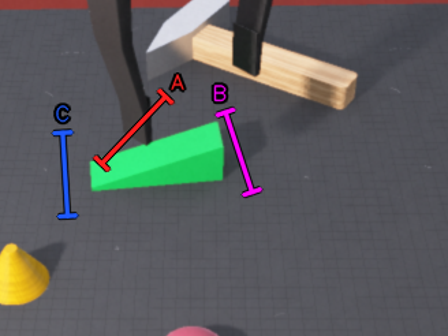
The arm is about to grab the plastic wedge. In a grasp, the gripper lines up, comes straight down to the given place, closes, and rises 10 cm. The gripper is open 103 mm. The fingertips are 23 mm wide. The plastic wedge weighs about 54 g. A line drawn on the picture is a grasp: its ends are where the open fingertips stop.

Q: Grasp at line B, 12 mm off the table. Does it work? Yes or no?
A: No
